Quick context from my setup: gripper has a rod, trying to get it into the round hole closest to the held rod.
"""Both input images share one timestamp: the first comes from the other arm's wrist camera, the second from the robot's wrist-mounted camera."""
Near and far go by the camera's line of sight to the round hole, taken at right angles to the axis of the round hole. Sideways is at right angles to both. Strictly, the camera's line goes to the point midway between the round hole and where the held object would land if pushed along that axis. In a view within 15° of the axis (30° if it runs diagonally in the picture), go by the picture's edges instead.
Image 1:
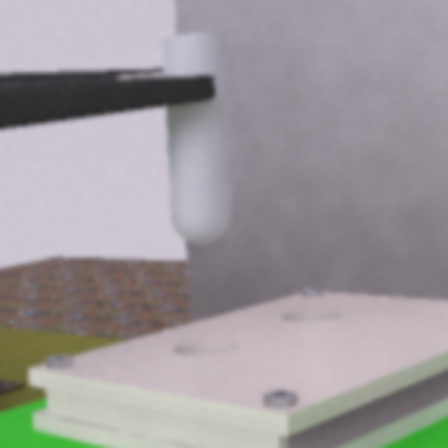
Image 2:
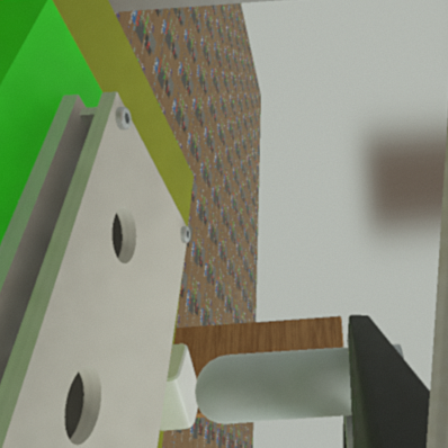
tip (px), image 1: (202, 243)
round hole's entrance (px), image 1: (205, 348)
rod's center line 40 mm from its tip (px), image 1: (194, 69)
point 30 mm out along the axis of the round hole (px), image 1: (200, 225)
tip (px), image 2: (196, 390)
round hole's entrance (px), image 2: (84, 404)
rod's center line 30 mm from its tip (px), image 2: (327, 381)
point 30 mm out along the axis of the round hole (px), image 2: (215, 394)
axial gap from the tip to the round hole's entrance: 25.7 mm
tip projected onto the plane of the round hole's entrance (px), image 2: (84, 398)
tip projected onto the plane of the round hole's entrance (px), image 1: (206, 347)

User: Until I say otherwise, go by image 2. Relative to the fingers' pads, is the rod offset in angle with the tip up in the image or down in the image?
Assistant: down

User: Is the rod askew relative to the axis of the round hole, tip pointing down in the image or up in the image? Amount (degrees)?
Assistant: 0°

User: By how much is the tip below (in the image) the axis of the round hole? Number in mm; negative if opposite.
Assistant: -1.1

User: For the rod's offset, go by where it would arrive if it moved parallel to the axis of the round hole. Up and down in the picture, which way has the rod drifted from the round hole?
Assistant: Up
